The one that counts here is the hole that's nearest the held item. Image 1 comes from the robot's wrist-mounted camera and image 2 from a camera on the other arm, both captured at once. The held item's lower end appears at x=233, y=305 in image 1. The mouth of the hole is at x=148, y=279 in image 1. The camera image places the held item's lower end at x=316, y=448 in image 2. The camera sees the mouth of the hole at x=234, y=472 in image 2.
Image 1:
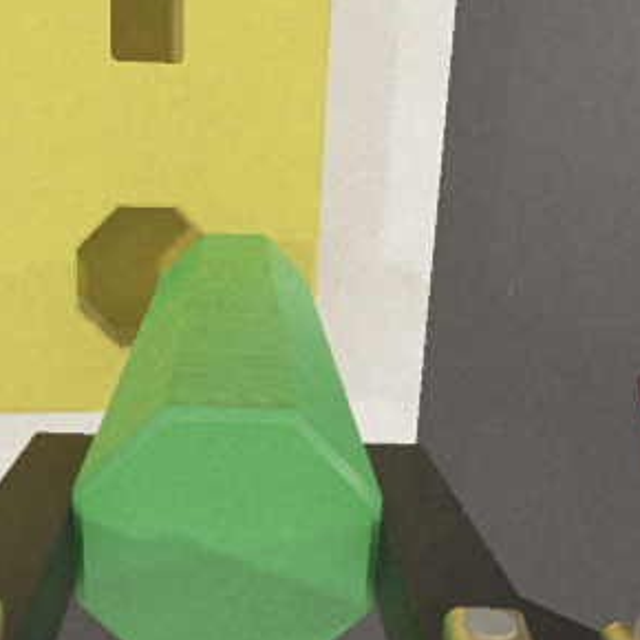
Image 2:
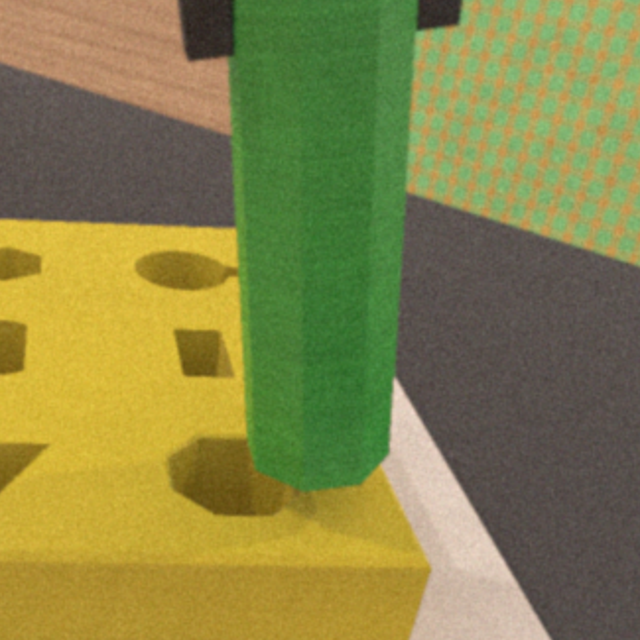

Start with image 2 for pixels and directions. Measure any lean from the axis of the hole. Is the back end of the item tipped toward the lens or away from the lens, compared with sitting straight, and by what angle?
Toward the lens, 6°
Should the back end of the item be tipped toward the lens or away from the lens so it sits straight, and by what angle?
Away from the lens, 6°
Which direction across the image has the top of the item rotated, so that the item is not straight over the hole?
Left
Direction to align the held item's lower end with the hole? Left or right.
left
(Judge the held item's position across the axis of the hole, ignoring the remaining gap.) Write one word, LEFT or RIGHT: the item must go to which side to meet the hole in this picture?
LEFT
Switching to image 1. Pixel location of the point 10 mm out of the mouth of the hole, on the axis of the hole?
x=152, y=285
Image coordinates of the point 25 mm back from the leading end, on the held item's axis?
x=233, y=329
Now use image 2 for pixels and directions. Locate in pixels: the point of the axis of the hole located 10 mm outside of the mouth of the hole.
x=238, y=442
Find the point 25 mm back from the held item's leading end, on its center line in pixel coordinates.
x=316, y=372
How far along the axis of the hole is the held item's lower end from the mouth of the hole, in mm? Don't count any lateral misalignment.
11.9 mm
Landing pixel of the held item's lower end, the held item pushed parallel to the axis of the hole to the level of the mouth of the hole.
x=308, y=483
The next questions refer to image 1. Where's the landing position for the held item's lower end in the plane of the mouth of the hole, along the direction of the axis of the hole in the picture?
x=225, y=297
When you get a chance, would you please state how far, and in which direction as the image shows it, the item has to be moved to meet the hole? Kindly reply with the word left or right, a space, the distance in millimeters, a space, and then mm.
left 19.7 mm
